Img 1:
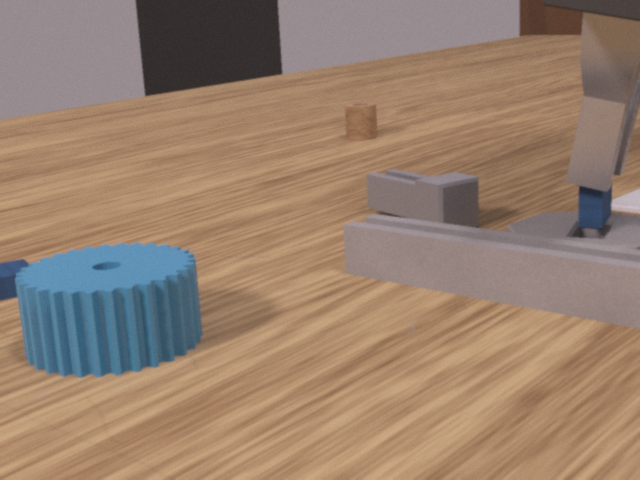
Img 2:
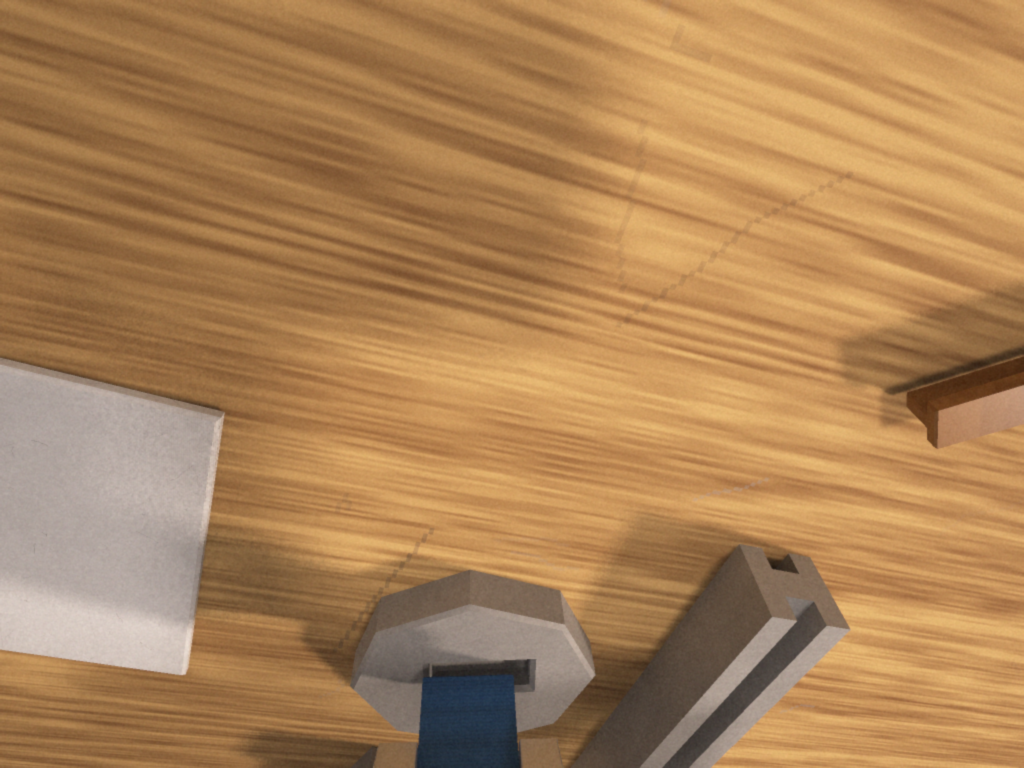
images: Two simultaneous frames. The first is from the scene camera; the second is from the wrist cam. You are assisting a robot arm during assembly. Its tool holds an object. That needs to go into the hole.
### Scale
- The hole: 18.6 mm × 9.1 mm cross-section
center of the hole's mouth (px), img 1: (590, 229)
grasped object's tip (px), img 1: (595, 222)
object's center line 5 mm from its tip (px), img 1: (595, 205)
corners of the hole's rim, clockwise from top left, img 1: (579, 220), (610, 222), (602, 238), (569, 236)
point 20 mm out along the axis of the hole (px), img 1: (591, 161)
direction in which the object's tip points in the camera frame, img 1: [0.06, 0.96, 0.26]
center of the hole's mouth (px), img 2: (480, 678)
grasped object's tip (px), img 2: (468, 684)
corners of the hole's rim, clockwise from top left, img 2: (427, 666), (530, 662), (529, 689), (431, 693)
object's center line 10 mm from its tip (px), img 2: (468, 741)
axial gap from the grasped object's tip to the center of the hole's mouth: 1.6 mm
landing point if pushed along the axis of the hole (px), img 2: (468, 675)
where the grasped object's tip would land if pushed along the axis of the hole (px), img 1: (595, 227)
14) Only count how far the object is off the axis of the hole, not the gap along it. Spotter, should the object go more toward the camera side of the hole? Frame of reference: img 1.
Yes
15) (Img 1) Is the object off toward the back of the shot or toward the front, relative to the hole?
Toward the back
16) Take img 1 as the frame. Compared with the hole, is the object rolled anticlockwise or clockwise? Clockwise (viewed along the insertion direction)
clockwise
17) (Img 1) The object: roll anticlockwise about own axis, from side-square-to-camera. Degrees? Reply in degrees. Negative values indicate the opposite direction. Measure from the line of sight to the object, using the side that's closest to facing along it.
-9.9
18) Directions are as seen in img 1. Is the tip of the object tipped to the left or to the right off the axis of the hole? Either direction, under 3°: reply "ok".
ok
